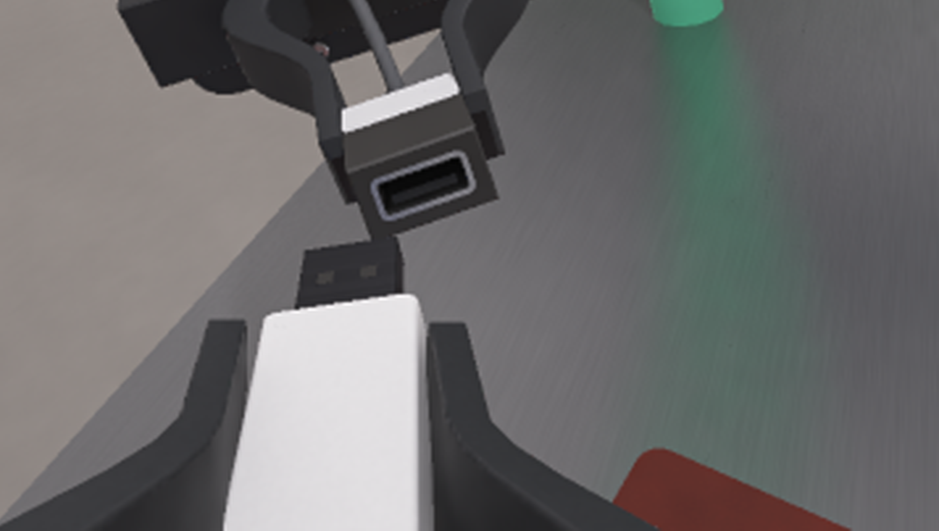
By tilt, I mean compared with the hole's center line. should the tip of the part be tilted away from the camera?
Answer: yes

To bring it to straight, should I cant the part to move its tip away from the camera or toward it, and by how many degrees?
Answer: Tip away from the camera, 9°

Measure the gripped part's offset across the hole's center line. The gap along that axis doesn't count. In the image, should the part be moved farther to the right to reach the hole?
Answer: Yes

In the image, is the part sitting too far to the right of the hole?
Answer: No

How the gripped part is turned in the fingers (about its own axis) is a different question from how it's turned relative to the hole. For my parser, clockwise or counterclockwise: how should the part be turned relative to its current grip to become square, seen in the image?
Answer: clockwise

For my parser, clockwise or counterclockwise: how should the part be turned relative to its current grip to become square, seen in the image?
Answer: clockwise

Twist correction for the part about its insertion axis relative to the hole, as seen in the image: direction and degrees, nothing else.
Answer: counterclockwise 6°

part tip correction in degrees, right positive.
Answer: -8
